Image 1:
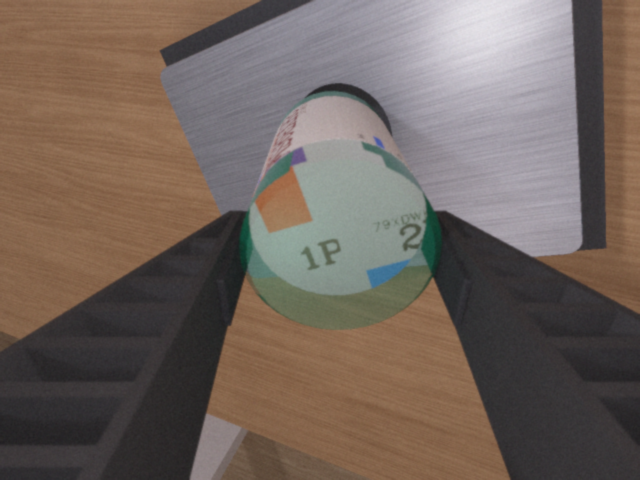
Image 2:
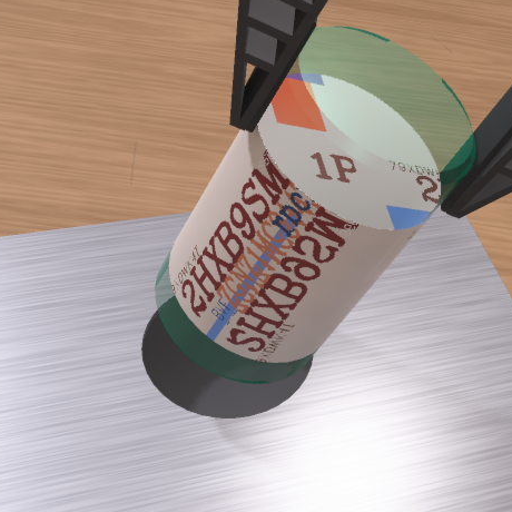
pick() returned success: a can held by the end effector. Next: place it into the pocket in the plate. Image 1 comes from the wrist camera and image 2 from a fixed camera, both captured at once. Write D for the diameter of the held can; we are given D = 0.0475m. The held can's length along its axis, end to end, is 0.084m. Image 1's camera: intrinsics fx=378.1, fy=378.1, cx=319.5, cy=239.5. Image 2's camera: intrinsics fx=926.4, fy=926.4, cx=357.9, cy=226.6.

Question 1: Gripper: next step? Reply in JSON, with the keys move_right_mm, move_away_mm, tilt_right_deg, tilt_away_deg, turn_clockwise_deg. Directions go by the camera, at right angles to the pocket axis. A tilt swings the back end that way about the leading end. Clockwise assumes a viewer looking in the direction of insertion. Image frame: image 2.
{"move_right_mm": -1.4, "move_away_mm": 0.0, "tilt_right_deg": -21, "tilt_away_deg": 1, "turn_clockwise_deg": 0}
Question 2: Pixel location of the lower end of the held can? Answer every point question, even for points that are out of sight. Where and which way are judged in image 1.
(331, 150)
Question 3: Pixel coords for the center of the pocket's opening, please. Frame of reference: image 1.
(339, 140)
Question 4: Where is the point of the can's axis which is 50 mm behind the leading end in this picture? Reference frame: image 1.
(335, 199)
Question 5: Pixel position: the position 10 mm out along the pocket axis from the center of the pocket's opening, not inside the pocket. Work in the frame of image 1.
(332, 146)
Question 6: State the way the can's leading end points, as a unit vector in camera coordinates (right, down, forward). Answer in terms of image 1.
[0.00, -0.51, 0.86]
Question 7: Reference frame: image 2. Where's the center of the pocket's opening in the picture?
(228, 345)
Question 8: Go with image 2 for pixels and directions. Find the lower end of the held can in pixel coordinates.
(236, 311)
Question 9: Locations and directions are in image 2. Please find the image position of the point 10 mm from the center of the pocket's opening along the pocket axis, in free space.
(230, 323)
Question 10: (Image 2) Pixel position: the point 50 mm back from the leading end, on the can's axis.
(318, 195)
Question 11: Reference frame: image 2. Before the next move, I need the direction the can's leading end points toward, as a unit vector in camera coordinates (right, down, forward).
[-0.48, 0.62, 0.63]
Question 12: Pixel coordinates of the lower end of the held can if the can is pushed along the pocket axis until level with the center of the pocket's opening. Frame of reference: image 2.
(233, 345)
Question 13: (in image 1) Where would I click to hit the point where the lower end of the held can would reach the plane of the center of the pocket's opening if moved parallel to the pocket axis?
(342, 140)
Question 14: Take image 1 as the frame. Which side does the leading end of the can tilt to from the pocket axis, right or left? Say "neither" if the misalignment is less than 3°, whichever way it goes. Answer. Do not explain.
left
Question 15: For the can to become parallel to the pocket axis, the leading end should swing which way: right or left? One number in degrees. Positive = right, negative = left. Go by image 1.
20.8
